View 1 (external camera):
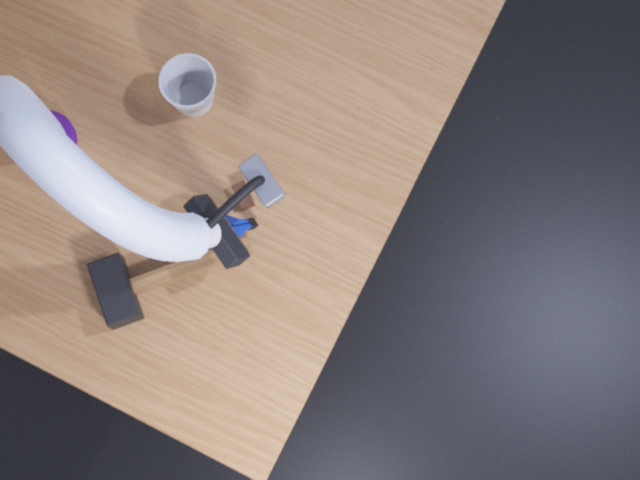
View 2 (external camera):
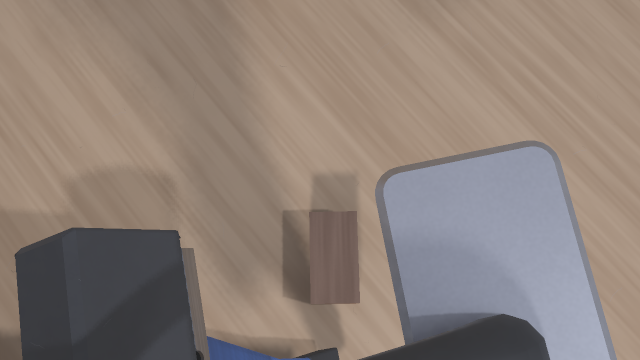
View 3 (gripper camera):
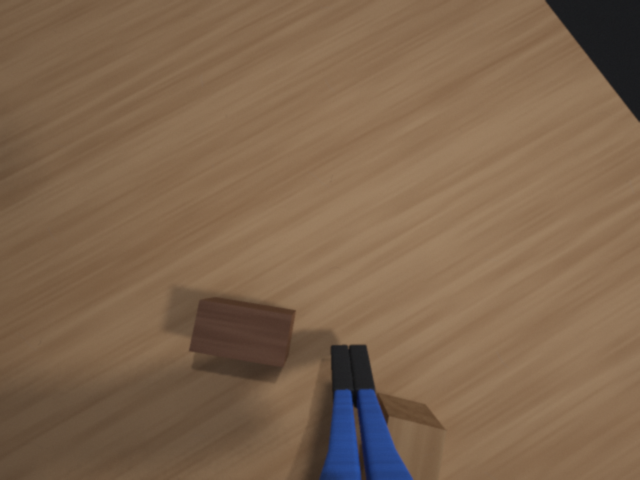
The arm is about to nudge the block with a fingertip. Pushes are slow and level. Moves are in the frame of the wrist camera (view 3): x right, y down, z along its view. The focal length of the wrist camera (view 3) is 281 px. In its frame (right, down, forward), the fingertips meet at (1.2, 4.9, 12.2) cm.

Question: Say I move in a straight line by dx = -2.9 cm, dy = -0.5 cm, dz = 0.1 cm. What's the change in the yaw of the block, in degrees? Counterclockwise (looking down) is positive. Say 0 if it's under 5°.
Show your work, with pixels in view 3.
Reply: The push goes from (348, 353) to (282, 339).
In view 3, it goes mostly left.
The center of mass is at (246, 329).
The push's line passes through the center of mass.
Pushing left, through the center of mass, slides it with almost no turn.
Answer: 0

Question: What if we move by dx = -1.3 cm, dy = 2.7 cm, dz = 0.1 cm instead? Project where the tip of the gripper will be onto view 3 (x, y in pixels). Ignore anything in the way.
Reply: (317, 413)
